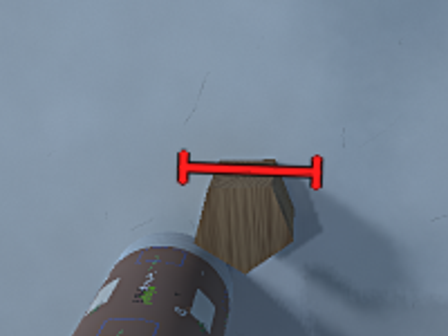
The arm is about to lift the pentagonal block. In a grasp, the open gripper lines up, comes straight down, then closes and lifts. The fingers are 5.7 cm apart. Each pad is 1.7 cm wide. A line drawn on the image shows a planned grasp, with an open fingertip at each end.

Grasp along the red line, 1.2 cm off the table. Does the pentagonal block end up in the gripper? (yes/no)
yes
